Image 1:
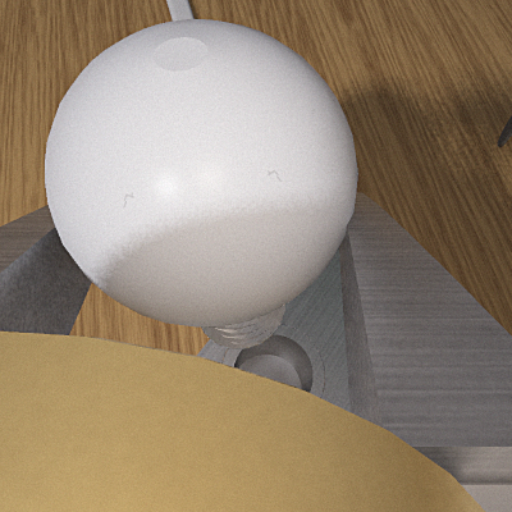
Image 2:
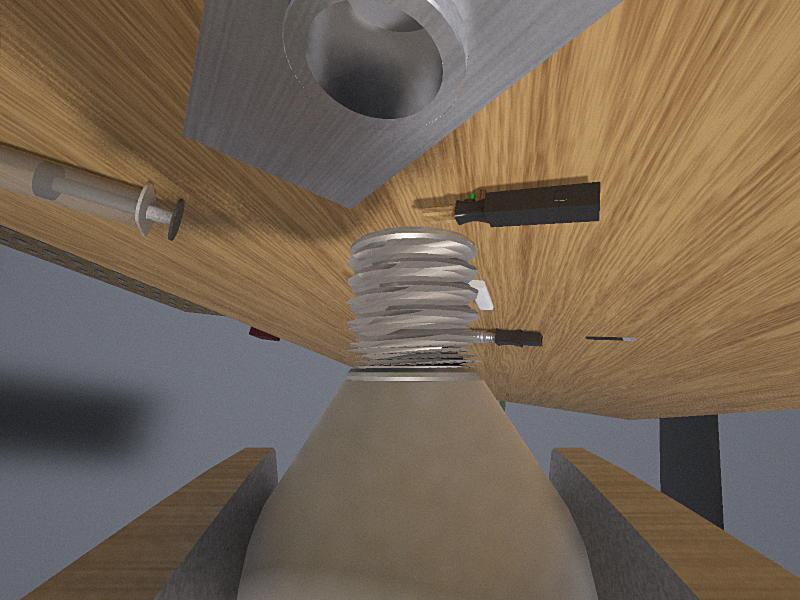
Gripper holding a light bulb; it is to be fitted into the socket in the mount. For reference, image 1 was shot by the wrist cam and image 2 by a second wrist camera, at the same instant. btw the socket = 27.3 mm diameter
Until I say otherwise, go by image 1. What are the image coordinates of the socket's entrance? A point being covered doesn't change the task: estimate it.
x=273, y=374

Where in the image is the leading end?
x=241, y=309

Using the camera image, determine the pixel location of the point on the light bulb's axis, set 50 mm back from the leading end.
x=217, y=206

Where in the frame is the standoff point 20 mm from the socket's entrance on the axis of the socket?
x=280, y=358

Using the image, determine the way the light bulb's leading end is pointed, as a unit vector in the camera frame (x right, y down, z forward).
[0.00, 0.58, 0.81]

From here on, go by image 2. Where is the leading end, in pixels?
x=412, y=247

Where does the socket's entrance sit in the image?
x=374, y=69

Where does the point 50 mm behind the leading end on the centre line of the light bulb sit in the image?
x=414, y=517

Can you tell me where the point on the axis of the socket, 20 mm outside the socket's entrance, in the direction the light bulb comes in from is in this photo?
x=354, y=155

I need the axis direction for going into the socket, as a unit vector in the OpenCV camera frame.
[0.16, -0.95, 0.27]

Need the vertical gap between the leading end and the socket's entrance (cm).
3.2 cm

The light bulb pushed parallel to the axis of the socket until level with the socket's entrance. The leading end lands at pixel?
x=434, y=117

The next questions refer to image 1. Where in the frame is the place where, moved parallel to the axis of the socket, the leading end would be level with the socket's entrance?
x=237, y=340

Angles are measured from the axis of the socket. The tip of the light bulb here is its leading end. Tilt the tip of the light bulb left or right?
Left

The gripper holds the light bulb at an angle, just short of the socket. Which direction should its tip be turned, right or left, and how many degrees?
Left, 10 degrees

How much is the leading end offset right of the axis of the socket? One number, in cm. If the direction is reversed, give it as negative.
-1.5

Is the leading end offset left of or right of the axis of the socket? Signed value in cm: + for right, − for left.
-1.5

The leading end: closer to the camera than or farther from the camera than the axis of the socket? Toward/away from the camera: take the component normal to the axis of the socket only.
Farther

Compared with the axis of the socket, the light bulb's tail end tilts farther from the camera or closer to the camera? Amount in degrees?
Farther, 3 deg

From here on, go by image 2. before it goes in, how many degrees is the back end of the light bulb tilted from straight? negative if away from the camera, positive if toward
-4°

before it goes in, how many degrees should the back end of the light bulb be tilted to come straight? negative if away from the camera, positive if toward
+4°
